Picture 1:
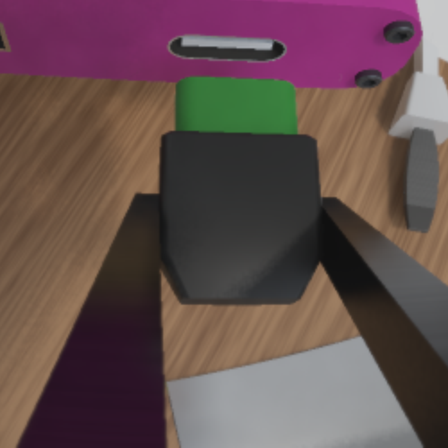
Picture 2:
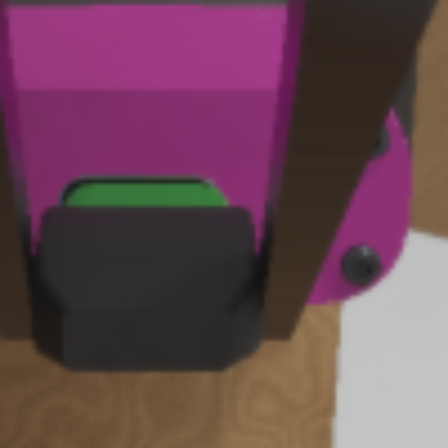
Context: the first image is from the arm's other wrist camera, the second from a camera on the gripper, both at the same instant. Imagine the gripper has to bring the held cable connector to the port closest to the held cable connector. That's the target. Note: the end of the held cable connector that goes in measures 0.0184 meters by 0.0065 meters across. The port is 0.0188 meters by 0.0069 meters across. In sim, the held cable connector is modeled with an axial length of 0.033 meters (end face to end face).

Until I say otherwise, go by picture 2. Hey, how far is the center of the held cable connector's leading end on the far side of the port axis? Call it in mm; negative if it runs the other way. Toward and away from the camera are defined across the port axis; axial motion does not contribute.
-2.6

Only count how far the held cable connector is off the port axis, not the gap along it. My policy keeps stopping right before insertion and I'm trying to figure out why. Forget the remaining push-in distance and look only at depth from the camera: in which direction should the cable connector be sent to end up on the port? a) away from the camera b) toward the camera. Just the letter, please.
a

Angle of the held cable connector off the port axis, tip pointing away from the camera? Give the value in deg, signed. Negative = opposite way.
0
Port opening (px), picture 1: (227, 48)
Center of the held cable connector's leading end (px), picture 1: (235, 86)
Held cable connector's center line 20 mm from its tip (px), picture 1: (238, 213)
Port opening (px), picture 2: (140, 205)
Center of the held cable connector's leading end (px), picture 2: (146, 210)
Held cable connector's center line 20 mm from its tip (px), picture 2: (146, 285)
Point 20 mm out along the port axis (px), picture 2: (139, 275)
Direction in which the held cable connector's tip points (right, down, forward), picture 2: [0.00, -0.53, 0.85]
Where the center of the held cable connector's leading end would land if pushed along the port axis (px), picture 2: (146, 184)
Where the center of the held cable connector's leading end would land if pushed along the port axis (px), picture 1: (234, 40)
